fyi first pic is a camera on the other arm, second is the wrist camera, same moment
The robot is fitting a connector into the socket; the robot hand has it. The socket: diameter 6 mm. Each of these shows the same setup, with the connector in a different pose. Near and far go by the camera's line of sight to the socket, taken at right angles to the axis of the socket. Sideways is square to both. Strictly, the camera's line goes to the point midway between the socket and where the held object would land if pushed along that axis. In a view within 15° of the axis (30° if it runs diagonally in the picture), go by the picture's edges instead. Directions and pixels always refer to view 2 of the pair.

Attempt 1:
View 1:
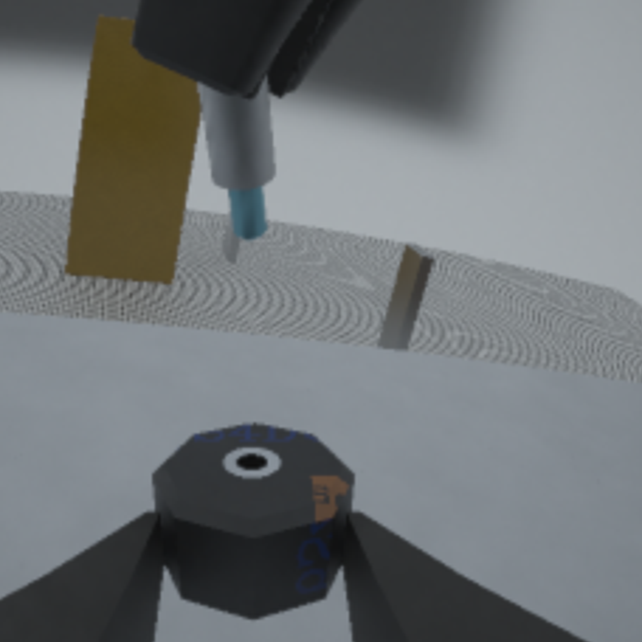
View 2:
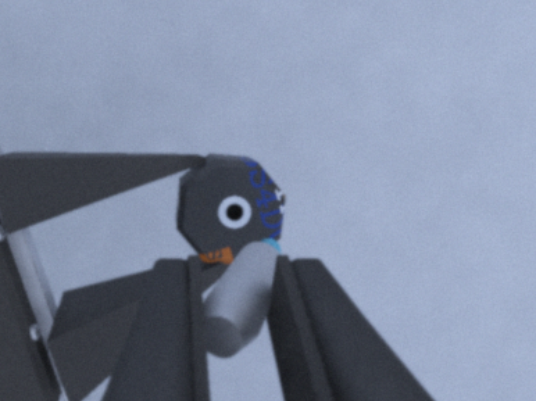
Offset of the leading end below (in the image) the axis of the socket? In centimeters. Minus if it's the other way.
-0.1

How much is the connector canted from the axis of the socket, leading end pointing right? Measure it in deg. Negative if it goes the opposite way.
22

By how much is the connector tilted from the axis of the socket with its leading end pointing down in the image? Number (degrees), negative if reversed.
-1
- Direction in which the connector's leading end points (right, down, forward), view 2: [0.37, -0.12, 0.92]
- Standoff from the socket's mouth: 4.1 cm

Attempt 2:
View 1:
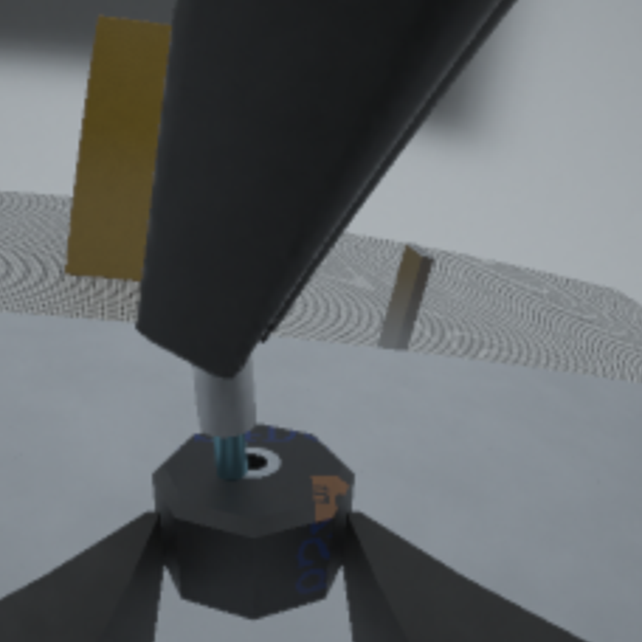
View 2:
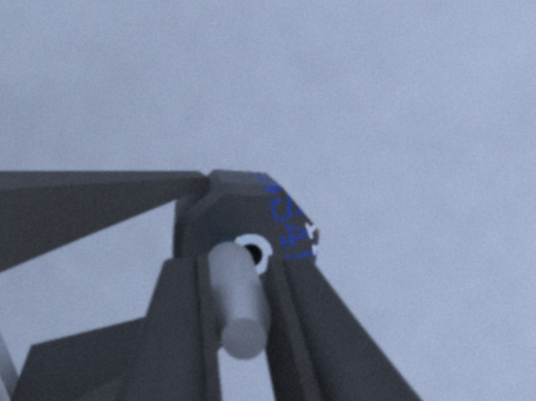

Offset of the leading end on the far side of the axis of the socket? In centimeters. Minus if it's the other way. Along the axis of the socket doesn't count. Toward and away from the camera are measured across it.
-0.4

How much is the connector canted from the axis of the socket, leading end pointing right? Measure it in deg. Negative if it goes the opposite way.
2

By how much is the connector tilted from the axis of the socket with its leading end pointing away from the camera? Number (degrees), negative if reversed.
4
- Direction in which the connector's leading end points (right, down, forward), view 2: [0.06, -0.10, 0.99]
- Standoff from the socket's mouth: 0.0 cm

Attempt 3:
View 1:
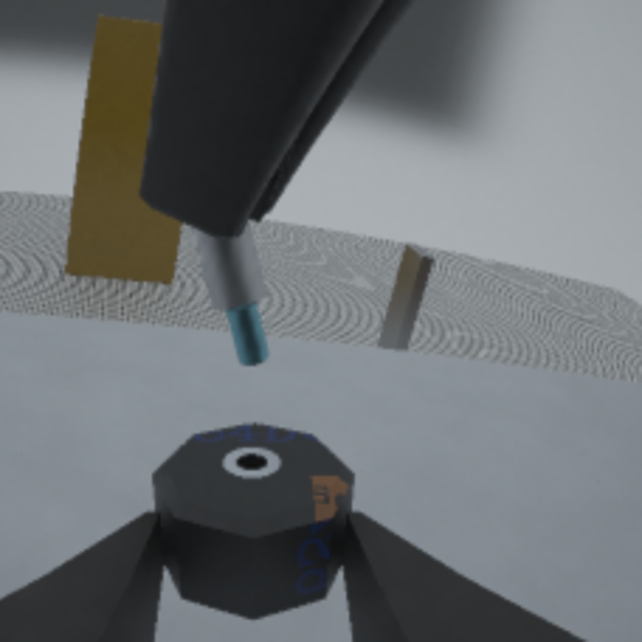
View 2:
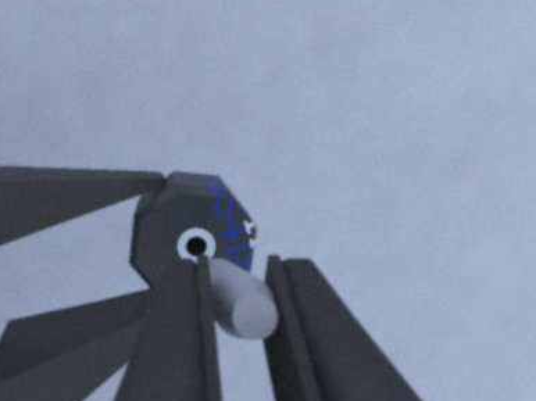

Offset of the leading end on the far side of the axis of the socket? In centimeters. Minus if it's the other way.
0.0

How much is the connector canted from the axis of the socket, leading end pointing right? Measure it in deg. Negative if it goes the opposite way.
-7

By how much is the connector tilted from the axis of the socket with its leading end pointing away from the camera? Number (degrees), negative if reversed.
15
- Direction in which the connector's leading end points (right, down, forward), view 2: [-0.07, 0.12, 0.99]
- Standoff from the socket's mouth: 1.9 cm

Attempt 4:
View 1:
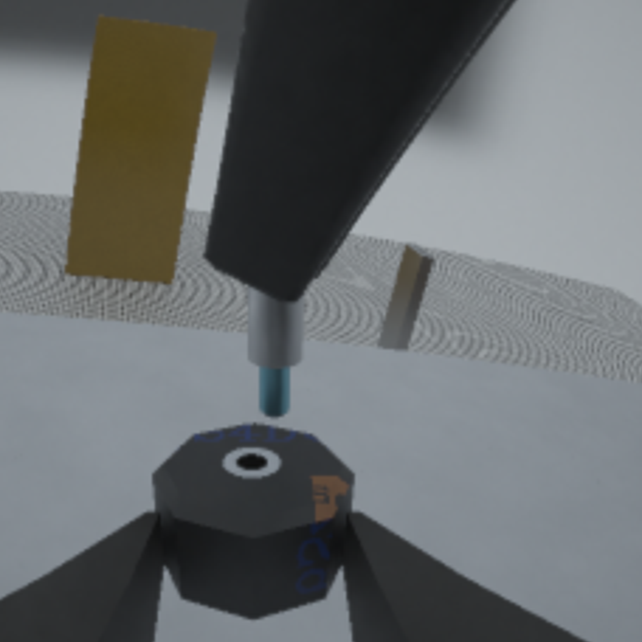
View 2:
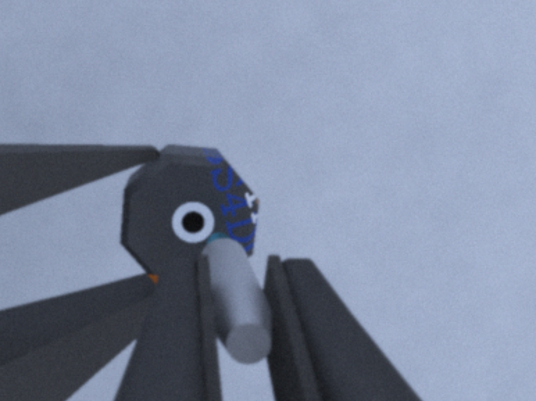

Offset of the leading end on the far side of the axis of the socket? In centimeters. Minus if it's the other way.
0.4

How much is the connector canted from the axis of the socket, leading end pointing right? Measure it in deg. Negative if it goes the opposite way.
0

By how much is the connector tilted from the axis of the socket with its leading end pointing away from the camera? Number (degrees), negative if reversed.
0
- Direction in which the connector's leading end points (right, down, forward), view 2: [0.00, -0.16, 0.99]
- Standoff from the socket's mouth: 0.8 cm

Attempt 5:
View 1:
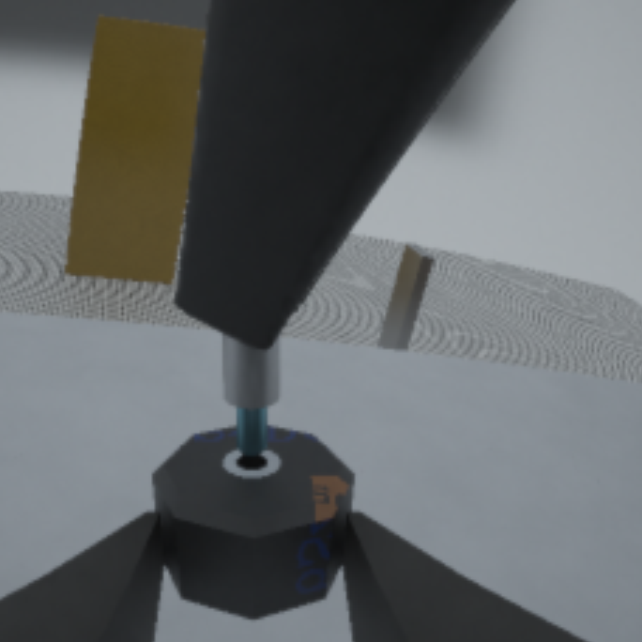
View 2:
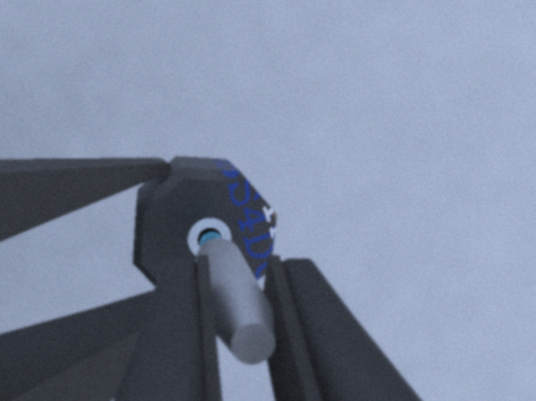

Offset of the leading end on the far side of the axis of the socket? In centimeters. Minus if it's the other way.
0.0

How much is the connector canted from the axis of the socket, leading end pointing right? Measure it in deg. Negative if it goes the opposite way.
0

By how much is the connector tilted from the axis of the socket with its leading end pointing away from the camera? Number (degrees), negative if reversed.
0
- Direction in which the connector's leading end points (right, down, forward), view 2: [-0.05, -0.16, 0.99]
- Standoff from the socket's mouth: 0.2 cm

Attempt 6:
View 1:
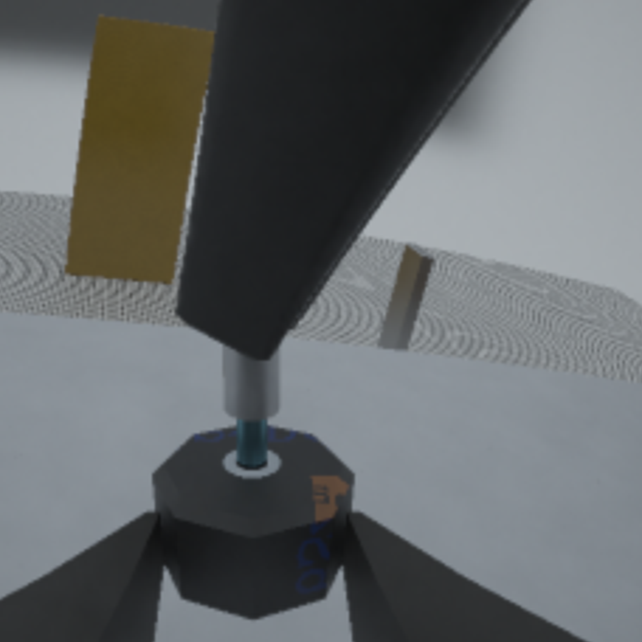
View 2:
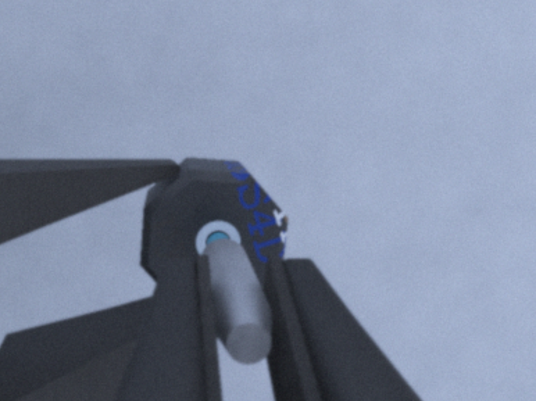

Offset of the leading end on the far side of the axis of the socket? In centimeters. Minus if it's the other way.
0.0

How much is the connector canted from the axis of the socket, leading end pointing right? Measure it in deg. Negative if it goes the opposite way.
0

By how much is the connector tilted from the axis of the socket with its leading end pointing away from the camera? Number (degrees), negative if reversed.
0
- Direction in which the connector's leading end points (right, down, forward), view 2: [0.00, -0.16, 0.99]
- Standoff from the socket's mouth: 0.0 cm
